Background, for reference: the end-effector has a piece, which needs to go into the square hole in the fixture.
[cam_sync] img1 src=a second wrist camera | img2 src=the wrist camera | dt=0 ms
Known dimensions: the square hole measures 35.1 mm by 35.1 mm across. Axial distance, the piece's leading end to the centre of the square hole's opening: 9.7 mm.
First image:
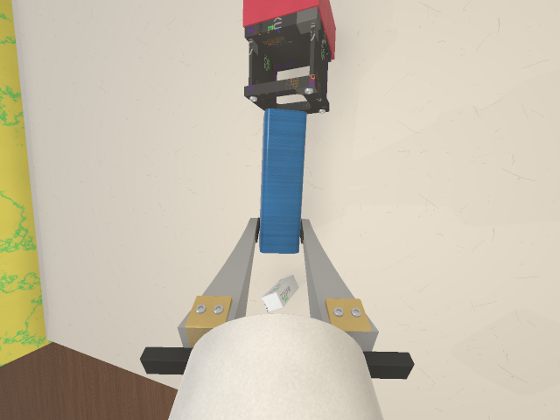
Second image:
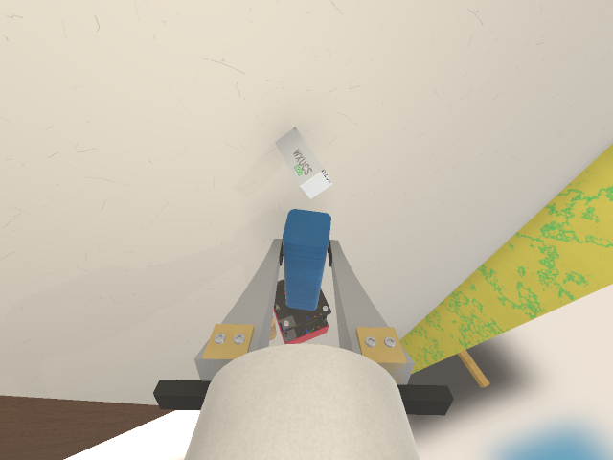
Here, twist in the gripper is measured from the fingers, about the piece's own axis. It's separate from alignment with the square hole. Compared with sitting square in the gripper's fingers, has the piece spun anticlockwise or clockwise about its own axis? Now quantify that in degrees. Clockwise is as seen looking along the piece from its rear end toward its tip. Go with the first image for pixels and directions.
7° clockwise
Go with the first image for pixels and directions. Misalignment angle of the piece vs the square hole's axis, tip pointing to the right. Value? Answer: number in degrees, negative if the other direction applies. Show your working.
Tip at [284, 115]
50 mm back along its center line: [281, 174]
If it were straight, that would be at [282, 174]
The difference has a component of 1.3 px to the left
At about 1.12 px/mm, that's 1.3 / 1.12 = 1.2 mm
Its rear end leans asin(1.2 / 50) = 1° that way, so its tip points to the right
Final answer: 1
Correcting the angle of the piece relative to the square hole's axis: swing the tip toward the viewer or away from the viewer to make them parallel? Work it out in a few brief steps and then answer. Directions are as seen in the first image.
If it were straight, the piece would be seen about 73° from end-on
It's seen about 75° from end-on
Its rear end leans 75 - 73 = 2° away from the viewer, so its tip points toward the viewer
Final answer: away
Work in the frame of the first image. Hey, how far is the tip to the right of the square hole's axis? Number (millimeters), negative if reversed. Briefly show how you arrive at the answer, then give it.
Tip at [284, 115], square hole at [288, 104]
Gap along the axis ≈ 9.7 mm
Pushed straight in, it lands at [284, 104]
Its miss has a component of 3.7 px to the left
Scale that way ≈ 1.16 px/mm
Offset = 3.7 / 1.16 = 3.2 mm
Final answer: -3.2
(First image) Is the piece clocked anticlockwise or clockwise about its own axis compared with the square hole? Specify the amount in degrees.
30° clockwise
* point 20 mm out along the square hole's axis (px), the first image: [287, 128]
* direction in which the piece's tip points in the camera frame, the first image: [0.05, -0.99, -0.12]
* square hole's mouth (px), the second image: [300, 298]
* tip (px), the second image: [303, 294]
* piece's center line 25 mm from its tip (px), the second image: [303, 283]
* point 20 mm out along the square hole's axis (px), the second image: [300, 291]
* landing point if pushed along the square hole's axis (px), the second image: [303, 297]
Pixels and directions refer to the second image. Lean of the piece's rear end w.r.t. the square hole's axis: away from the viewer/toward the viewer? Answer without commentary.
away
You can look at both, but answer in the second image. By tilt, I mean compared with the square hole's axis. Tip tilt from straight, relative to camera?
2° toward the camera.
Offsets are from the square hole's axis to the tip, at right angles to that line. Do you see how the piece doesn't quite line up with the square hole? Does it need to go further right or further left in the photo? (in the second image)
It needs to go further left.
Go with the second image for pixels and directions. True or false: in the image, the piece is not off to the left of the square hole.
True
